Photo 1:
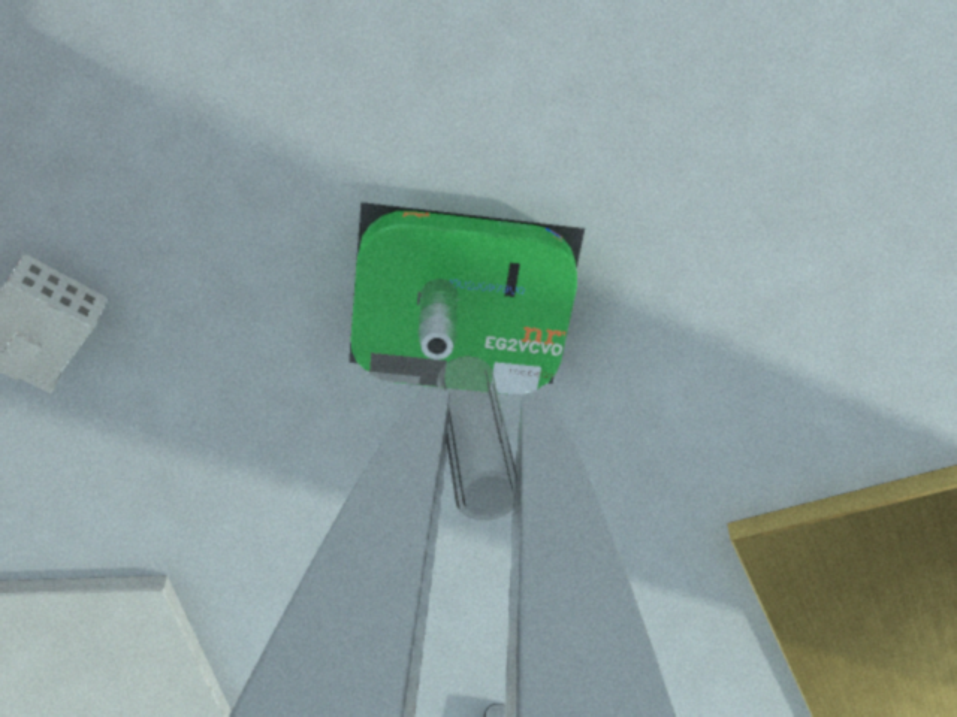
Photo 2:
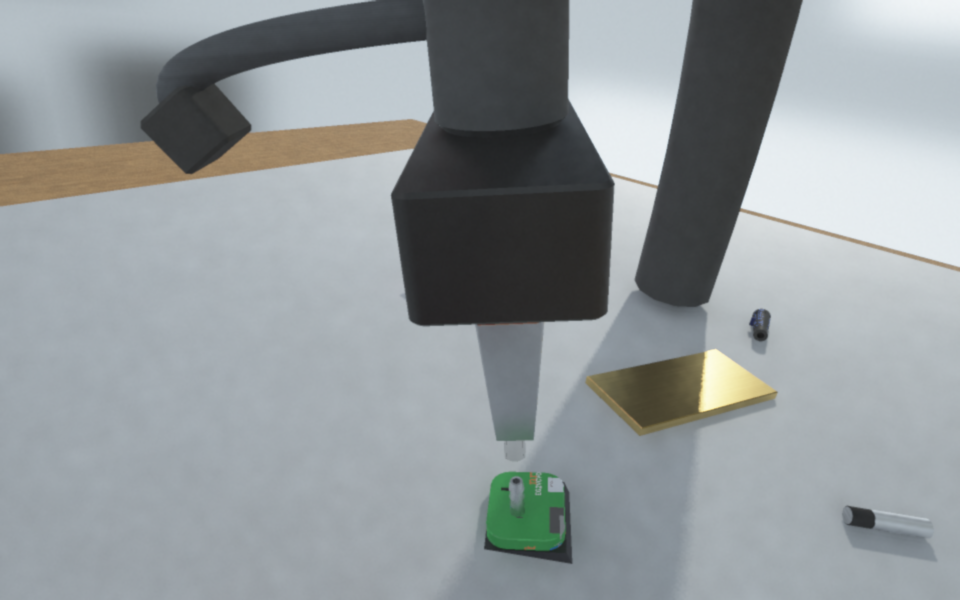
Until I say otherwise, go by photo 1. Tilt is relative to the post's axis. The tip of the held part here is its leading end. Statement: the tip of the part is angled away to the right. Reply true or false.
false
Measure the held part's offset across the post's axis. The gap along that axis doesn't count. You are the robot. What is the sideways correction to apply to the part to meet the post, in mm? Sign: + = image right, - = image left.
-6 mm
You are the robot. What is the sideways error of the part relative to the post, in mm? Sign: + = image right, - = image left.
+6 mm
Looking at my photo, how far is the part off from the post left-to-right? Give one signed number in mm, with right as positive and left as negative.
+6 mm
